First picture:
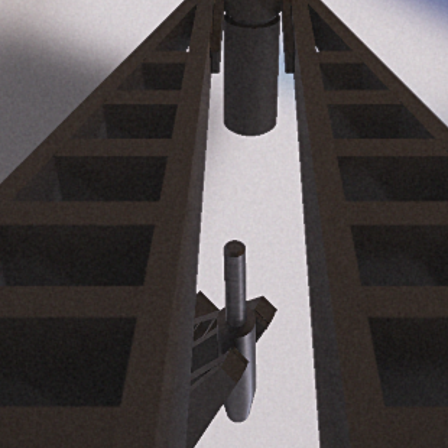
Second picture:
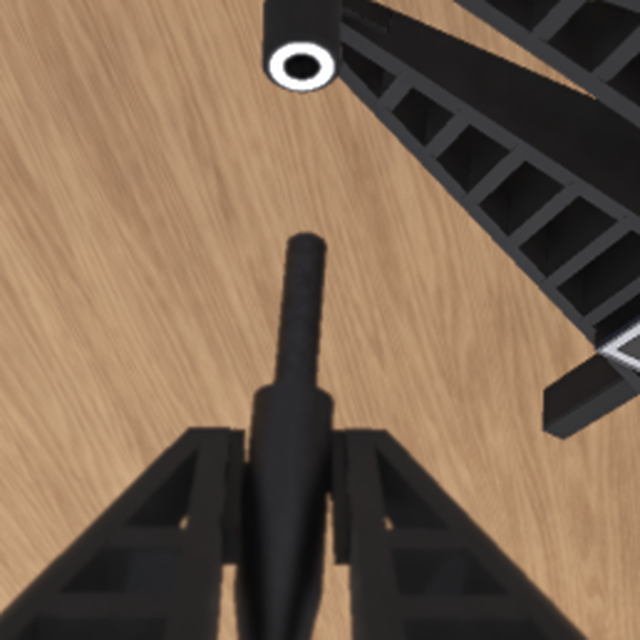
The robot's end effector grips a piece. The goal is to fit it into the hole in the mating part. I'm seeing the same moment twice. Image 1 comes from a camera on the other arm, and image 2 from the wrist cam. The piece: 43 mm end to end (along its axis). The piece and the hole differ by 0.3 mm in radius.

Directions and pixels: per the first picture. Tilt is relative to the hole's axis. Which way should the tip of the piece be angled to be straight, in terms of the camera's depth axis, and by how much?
Away from the camera, 3.4°
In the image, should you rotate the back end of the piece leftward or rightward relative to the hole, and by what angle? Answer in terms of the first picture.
Leftward, 1.5°
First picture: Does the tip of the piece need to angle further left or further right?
Further right
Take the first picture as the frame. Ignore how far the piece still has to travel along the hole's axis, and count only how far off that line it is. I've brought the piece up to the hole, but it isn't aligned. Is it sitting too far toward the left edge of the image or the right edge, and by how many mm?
The left edge, 2 mm
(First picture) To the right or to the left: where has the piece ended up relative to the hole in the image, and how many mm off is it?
To the left, 2 mm
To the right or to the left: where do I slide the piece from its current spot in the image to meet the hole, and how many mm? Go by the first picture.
To the right, 2 mm
